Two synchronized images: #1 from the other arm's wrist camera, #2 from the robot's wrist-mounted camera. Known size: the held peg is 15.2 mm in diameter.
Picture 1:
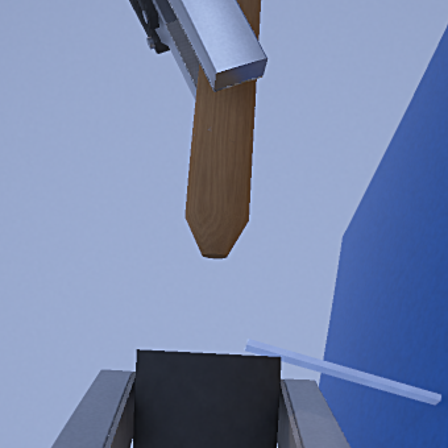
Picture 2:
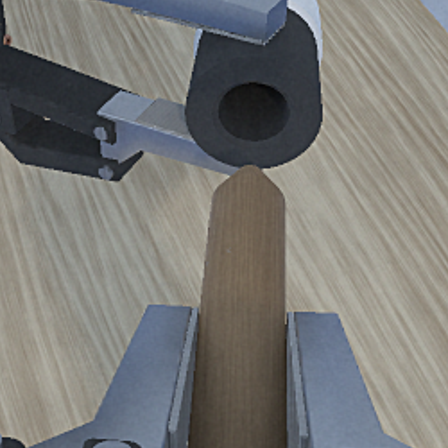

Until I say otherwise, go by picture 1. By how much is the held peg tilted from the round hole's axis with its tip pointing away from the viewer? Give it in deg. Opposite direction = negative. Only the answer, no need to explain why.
0
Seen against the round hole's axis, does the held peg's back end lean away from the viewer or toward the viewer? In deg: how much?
0°
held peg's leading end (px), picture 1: [214, 256]
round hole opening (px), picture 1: [209, 353]
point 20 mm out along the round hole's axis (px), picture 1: [213, 267]
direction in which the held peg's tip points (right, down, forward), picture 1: [-0.05, 1.00, -0.02]
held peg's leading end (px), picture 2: [249, 175]
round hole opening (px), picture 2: [253, 116]
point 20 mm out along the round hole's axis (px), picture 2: [250, 168]
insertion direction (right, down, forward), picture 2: [-0.02, -0.74, 0.67]
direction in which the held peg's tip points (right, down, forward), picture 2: [-0.02, -0.74, 0.67]
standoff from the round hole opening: 23 mm
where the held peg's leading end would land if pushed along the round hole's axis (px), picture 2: [253, 116]
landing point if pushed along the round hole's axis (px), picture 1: [209, 353]
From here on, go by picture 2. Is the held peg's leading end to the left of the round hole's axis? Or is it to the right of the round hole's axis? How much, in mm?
0 mm
